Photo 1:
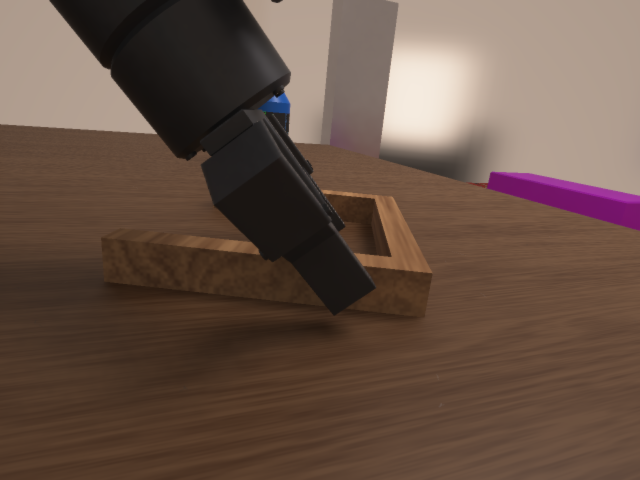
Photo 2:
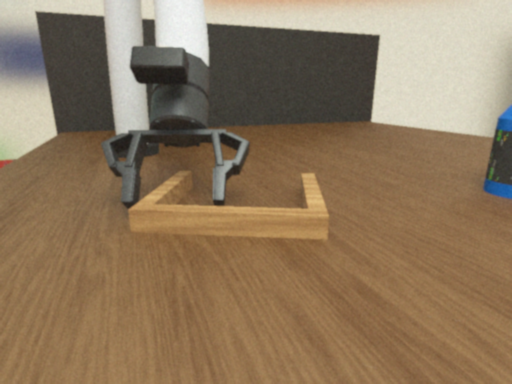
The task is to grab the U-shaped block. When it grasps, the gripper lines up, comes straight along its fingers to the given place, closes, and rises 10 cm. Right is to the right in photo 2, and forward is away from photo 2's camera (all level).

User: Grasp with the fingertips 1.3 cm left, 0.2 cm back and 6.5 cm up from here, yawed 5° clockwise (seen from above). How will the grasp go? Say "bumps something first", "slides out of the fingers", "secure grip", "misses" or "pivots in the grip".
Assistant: misses
